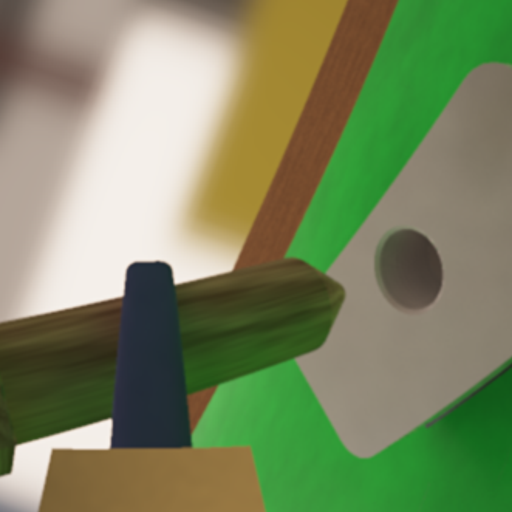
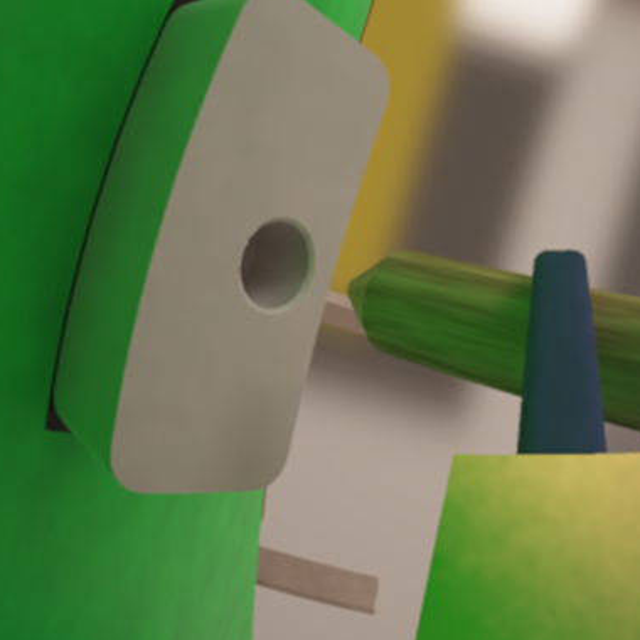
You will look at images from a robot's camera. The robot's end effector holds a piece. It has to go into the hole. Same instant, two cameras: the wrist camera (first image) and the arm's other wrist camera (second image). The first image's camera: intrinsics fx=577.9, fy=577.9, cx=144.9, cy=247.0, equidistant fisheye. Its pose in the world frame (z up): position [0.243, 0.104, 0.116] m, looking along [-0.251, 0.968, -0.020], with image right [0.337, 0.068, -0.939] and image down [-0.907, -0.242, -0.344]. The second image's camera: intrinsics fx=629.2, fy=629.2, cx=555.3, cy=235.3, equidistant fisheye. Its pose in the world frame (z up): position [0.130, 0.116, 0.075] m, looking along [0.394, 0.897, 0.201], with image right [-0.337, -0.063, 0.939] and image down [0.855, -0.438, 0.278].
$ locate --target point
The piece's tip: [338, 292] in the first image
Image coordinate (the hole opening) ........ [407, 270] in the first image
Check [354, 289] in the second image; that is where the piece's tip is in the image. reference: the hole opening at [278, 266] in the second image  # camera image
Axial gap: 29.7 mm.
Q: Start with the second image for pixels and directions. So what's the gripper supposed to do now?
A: It's lined up and straight, so push it straight in.
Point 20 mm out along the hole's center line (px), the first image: [362, 285]
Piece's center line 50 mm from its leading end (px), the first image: [170, 342]
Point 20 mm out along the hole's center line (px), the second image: [327, 280]
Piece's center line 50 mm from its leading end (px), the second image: [538, 339]
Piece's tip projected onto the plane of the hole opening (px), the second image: [278, 266]
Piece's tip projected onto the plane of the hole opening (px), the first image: [407, 270]
